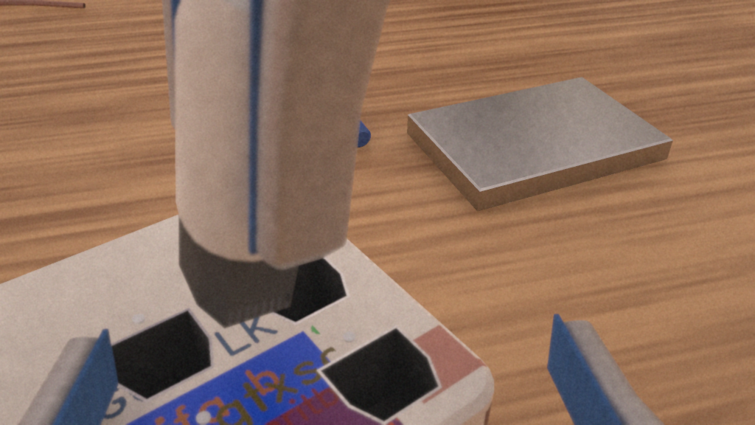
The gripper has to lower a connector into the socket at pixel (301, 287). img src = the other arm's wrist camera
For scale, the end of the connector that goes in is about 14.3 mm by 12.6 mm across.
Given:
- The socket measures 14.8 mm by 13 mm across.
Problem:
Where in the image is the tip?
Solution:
[241, 284]
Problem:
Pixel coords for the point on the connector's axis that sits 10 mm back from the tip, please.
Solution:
[245, 241]
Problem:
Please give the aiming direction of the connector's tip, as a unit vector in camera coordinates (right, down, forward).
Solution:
[-0.21, 0.66, 0.72]
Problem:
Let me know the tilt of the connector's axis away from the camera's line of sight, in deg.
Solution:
36°
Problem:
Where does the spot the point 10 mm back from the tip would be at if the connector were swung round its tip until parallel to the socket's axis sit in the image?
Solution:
[233, 232]
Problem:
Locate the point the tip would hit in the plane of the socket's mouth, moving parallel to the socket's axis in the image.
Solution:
[250, 344]
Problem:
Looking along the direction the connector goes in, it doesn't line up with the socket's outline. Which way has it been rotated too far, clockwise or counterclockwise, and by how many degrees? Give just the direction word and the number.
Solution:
clockwise 7
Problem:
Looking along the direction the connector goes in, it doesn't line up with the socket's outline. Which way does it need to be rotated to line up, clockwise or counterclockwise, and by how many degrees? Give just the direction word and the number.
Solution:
counterclockwise 7
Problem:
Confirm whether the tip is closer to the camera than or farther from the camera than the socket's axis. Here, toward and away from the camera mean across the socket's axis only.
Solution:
Closer
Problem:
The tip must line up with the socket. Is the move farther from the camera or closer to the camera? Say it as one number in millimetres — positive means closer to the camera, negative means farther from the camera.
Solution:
-11.4
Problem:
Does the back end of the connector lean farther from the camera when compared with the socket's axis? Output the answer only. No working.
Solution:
No
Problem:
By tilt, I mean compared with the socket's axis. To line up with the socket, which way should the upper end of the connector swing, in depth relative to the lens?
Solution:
Away from the lens
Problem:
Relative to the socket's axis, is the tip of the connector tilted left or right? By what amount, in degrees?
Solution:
Left, 9°
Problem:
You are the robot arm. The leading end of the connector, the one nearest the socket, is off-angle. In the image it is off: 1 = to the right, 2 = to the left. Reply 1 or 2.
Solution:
2
